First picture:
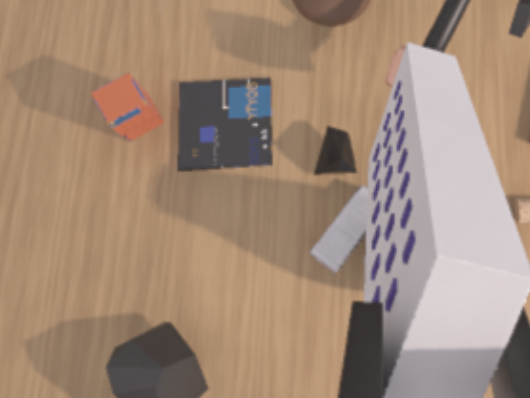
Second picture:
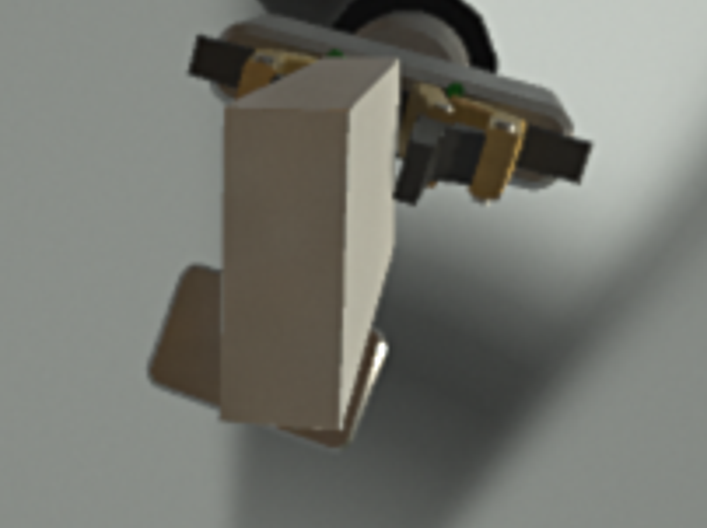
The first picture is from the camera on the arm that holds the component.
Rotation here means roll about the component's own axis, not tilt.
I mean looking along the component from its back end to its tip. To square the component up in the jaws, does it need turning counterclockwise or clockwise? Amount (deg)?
counterclockwise, 14.1°
